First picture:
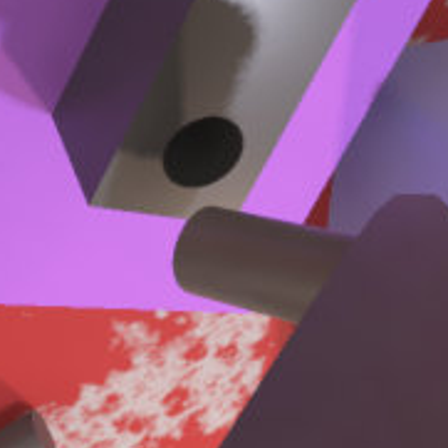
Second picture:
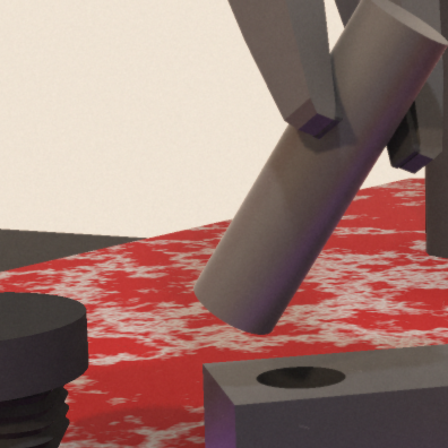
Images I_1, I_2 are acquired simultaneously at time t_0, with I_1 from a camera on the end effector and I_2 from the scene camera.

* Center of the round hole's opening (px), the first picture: [204, 152]
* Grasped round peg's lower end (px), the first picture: [204, 249]
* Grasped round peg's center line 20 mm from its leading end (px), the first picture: [308, 275]
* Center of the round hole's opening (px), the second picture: [301, 377]
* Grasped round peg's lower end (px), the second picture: [233, 307]
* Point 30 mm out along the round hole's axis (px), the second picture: [297, 187]
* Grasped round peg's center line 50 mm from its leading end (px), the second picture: [402, 26]
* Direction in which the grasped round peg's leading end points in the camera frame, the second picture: [-0.51, 0.80, 0.30]
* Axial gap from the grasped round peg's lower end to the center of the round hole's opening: 12.1 mm
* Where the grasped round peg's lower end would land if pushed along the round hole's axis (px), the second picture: [235, 383]
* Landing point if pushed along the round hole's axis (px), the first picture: [179, 205]

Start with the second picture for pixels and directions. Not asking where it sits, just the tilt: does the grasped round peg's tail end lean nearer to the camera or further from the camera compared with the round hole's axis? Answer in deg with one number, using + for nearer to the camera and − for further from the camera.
+14

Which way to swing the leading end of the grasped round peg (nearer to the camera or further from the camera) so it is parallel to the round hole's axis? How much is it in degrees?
Nearer, 14 deg

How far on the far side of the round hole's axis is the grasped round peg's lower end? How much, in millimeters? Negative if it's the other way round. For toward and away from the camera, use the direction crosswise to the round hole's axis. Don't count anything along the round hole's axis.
-2.8

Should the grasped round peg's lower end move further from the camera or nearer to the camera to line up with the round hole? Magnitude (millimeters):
Further, 2.8 mm

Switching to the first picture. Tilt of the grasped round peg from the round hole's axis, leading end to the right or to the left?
Left

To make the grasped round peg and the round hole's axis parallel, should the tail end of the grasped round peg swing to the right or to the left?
Left
